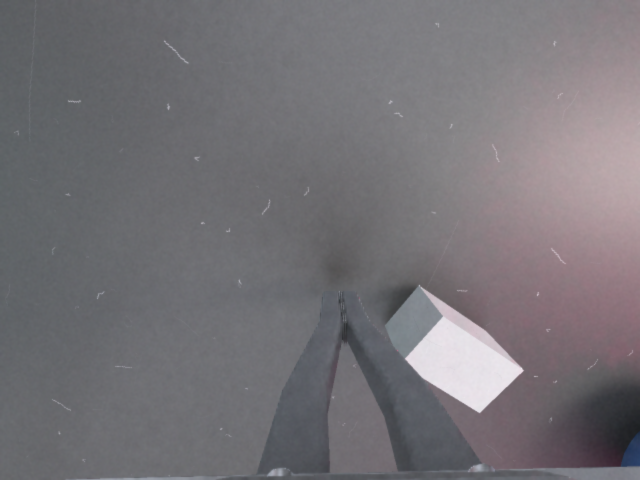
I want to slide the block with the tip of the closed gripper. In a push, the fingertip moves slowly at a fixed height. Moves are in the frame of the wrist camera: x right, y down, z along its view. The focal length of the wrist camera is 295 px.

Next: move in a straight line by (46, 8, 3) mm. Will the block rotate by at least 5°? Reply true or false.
true
